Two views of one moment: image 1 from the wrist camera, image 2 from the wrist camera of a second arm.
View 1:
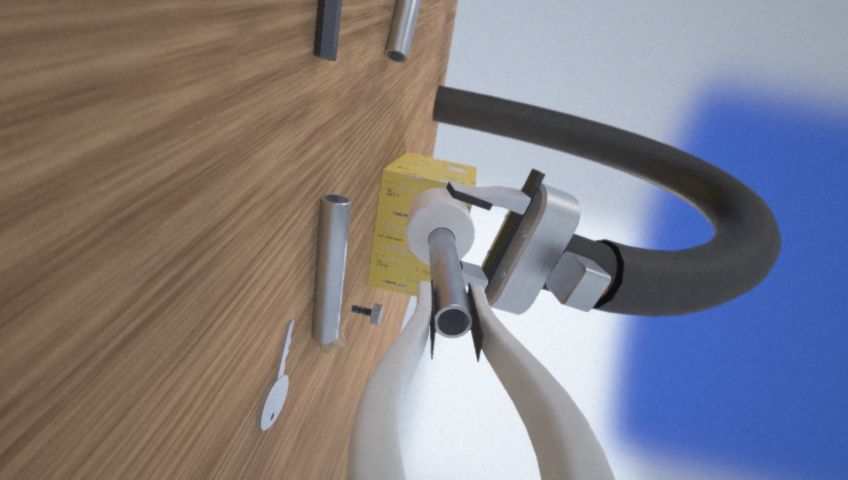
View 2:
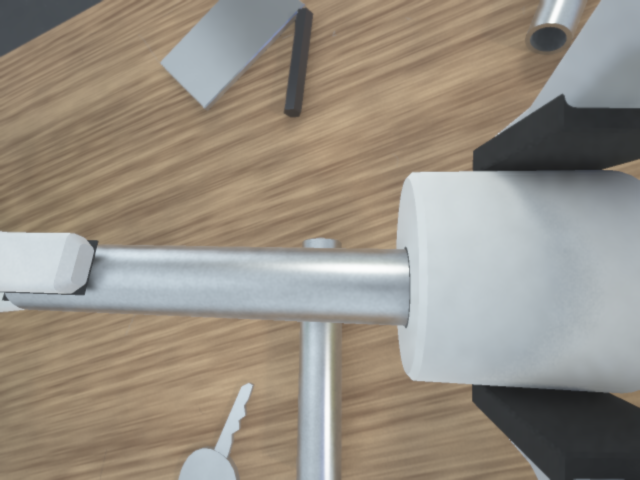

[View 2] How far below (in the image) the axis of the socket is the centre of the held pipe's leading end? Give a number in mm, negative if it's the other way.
0
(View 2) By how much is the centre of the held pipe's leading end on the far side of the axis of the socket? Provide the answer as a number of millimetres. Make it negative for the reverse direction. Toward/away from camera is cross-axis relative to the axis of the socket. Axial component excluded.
0
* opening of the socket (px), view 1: (441, 240)
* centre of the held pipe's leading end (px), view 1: (441, 240)
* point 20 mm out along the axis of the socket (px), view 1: (443, 251)
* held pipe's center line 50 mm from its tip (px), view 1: (446, 273)
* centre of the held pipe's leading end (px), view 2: (404, 286)
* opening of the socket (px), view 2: (405, 286)
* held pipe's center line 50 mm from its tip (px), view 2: (198, 281)
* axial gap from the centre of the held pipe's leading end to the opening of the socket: 0 mm
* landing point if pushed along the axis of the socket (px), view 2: (405, 286)
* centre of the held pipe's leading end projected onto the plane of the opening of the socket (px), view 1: (441, 240)
